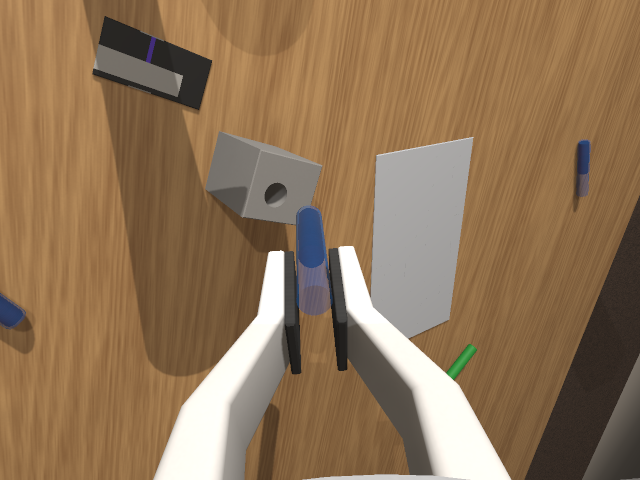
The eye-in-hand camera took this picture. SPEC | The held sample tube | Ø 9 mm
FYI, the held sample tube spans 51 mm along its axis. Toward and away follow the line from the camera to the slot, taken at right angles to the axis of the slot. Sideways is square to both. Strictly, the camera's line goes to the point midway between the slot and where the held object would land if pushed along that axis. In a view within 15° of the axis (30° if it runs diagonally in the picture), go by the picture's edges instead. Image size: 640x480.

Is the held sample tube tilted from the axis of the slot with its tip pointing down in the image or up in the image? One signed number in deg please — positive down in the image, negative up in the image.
-19.8

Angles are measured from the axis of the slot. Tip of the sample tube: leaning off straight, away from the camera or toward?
Away

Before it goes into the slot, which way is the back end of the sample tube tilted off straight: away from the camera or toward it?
The back end is tilted 22.7° toward the camera.

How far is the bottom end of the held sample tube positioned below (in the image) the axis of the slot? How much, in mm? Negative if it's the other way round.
0

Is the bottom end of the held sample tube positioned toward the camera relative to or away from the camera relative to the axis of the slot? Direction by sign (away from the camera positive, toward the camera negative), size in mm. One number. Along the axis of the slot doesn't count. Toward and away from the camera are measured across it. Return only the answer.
0
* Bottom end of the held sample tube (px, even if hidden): (308, 216)
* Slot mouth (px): (275, 195)
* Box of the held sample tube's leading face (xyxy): [297, 205, 320, 226]
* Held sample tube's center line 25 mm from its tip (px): (311, 250)
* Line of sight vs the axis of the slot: 32.1°
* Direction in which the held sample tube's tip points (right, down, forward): [-0.05, -0.46, 0.89]

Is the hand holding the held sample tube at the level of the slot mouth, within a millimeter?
No
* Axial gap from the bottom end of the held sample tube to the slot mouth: 25 mm
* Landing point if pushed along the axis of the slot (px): (276, 196)
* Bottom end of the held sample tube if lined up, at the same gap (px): (308, 214)
